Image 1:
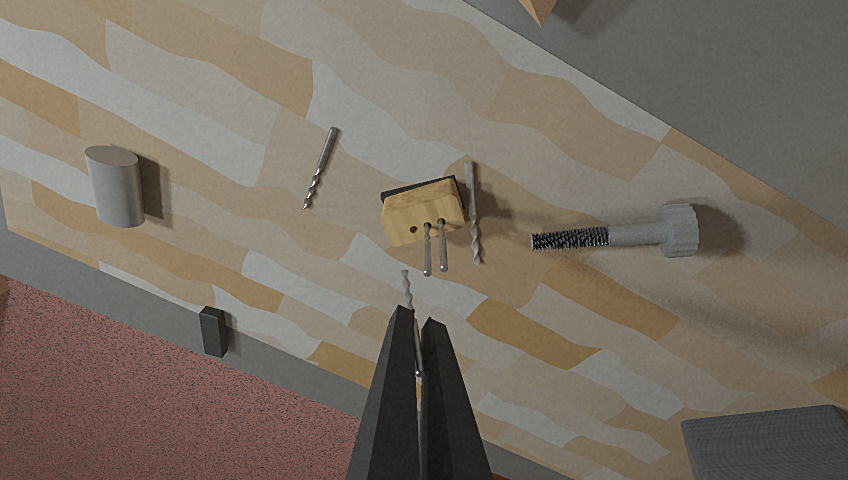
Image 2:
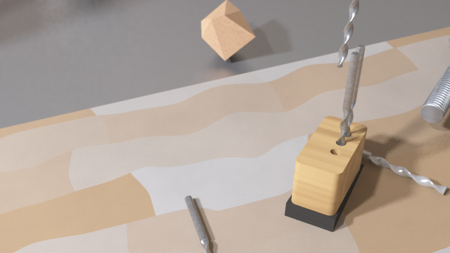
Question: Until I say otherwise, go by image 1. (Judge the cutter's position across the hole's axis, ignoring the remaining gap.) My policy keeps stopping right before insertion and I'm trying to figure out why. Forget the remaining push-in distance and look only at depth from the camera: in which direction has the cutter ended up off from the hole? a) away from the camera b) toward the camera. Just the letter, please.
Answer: b

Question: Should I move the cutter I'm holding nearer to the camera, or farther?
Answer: I should move it farther.

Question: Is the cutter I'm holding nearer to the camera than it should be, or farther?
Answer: It's nearer than it should be.

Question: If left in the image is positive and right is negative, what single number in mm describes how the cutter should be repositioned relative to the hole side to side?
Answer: -3 mm

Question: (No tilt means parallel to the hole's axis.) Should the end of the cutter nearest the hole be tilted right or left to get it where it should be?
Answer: right

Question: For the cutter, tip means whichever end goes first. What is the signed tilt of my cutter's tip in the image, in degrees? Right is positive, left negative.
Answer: -8.0°
